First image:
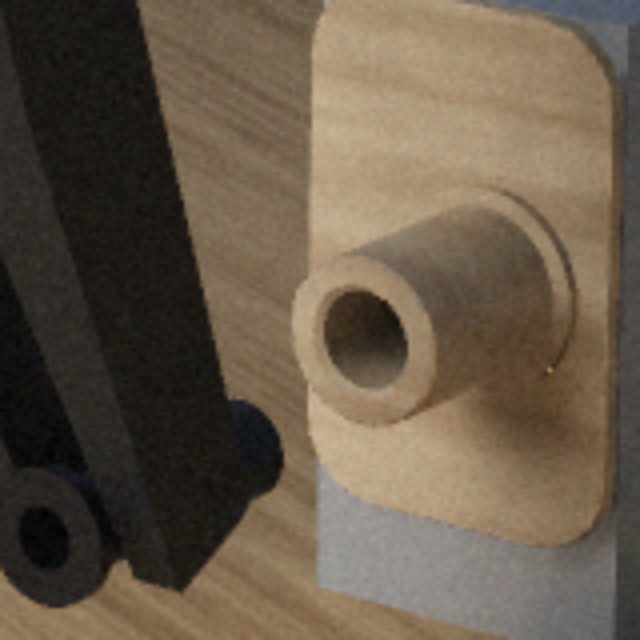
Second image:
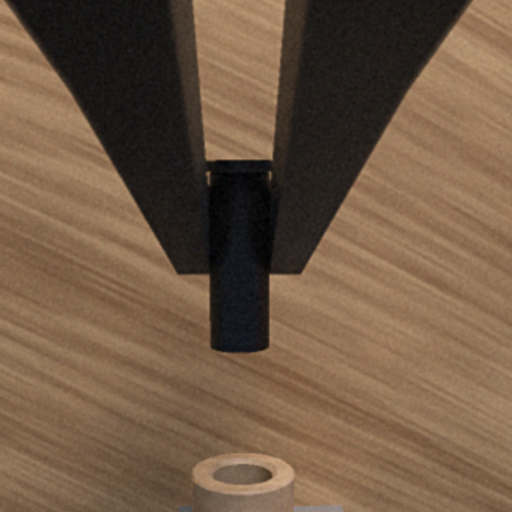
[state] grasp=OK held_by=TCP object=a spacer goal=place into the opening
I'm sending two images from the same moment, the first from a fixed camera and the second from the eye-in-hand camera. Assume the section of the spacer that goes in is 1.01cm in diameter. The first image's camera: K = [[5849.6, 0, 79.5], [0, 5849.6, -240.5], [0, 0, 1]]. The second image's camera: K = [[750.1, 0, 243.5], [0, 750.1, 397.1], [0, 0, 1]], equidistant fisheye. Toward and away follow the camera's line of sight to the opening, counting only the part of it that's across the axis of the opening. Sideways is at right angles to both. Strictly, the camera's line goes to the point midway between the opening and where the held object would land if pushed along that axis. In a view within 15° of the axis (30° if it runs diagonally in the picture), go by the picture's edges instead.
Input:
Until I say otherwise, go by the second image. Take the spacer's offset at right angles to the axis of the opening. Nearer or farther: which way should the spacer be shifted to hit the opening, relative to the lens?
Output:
Nearer
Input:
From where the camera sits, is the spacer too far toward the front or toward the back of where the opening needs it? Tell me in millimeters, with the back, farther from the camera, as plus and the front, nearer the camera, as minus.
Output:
+5.4 mm
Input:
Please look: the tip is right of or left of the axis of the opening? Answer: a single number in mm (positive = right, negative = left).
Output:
-0.5
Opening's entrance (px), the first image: [361, 342]
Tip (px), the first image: [242, 448]
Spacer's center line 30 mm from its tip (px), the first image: [52, 534]
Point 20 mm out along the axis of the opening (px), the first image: [242, 393]
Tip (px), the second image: [239, 346]
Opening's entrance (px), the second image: [242, 471]
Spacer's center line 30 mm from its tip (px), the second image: [239, 168]
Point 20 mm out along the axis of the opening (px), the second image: [242, 357]
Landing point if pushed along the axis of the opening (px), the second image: [240, 459]
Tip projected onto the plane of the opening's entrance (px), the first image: [364, 394]
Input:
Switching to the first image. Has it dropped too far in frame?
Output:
Yes
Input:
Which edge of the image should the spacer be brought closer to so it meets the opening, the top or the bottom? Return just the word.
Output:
top
